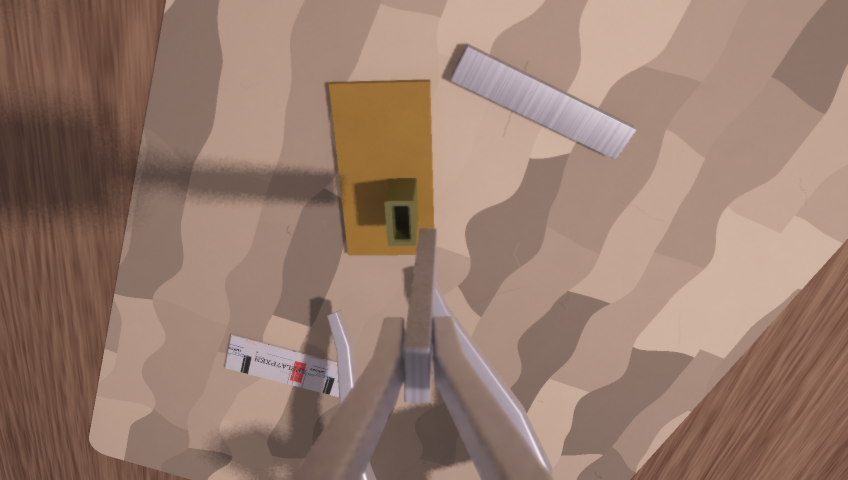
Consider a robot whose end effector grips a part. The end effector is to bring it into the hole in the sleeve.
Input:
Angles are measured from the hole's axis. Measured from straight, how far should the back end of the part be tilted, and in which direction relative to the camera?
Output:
9°, away from the camera
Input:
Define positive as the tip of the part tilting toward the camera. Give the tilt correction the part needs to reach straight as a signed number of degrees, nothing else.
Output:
9
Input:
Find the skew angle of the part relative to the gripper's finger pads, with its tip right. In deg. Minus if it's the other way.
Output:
+3
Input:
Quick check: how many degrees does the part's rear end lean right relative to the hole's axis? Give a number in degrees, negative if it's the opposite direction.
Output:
-1
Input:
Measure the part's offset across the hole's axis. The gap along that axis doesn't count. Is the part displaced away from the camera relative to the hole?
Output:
No
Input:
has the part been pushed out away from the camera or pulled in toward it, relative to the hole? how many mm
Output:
pulled in toward the camera, 13.0 mm
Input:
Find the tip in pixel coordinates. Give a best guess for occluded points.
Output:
[428, 247]
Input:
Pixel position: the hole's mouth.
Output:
[400, 223]
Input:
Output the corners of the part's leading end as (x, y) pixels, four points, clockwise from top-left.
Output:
[420, 228], [435, 229], [435, 266], [421, 266]
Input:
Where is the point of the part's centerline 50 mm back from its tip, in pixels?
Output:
[422, 309]
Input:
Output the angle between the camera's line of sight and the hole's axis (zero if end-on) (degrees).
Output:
29°
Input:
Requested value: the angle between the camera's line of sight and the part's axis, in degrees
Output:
22°
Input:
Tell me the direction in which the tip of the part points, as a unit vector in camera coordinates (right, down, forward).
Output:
[0.05, -0.36, 0.93]
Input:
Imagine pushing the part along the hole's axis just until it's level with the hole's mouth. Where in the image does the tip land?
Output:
[430, 201]
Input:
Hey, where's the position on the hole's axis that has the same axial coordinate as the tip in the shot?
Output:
[393, 272]
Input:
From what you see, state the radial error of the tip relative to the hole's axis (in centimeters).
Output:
1.80 cm
